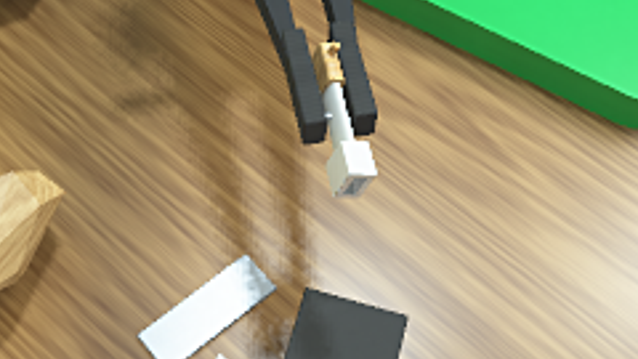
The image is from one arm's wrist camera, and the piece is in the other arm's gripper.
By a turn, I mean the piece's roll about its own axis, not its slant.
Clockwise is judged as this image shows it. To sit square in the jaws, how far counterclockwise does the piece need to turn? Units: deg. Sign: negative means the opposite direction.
18.7
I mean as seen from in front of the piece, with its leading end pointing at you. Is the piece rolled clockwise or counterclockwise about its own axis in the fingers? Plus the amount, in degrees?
Clockwise, 18.7°
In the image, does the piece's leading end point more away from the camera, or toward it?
Toward
